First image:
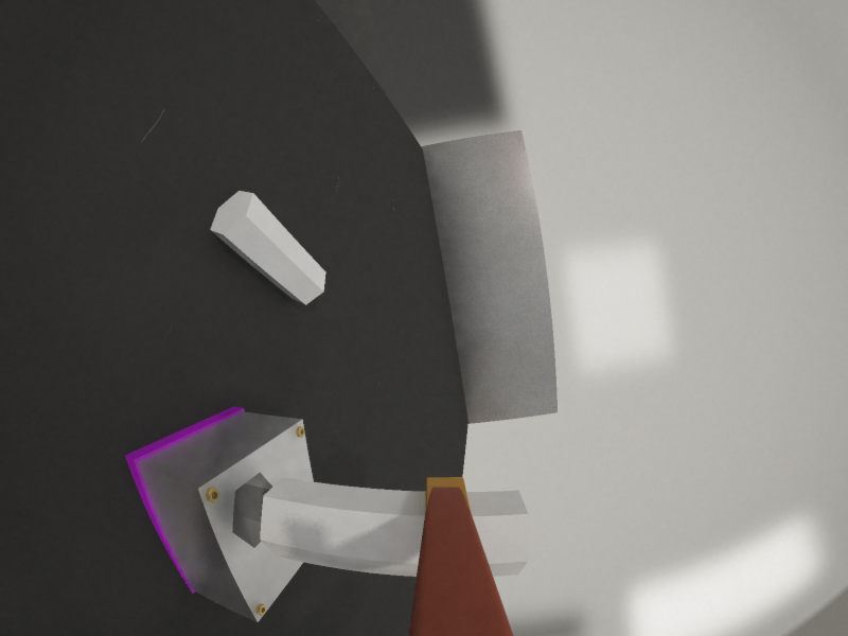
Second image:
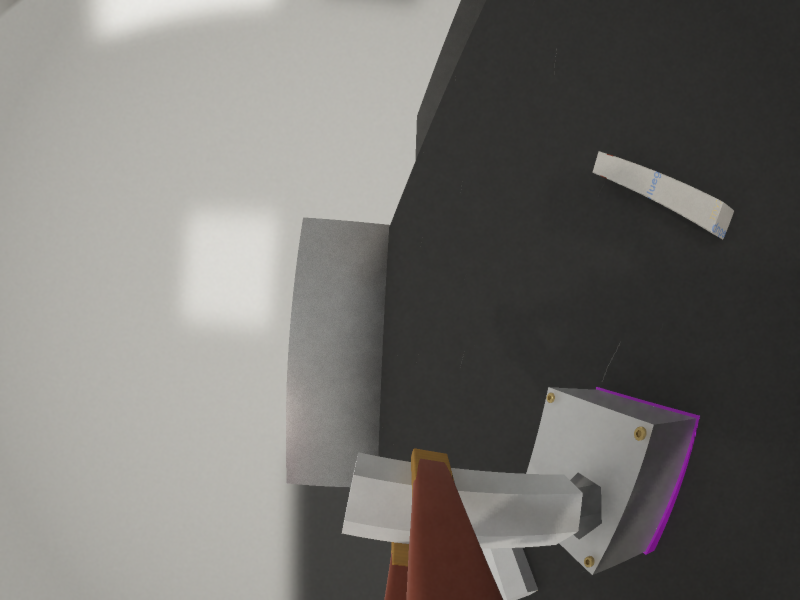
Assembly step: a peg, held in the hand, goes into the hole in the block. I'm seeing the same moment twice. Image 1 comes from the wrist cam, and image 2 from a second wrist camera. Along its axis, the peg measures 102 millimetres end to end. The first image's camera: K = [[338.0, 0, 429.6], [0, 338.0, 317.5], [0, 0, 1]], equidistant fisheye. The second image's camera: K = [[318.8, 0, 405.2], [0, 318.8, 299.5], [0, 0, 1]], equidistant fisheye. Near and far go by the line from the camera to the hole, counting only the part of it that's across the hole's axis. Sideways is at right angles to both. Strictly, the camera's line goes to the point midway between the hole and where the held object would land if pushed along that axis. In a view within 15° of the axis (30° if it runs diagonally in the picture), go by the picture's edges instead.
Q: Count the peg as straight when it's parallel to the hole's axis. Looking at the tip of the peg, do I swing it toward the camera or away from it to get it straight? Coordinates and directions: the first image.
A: Away
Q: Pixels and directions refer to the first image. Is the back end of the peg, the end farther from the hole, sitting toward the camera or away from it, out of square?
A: Away from it
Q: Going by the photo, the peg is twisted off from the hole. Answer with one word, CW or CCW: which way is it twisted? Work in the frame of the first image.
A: CW
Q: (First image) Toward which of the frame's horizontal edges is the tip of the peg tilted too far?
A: Toward the bottom edge
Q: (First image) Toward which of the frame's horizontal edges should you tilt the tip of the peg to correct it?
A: Toward the top edge
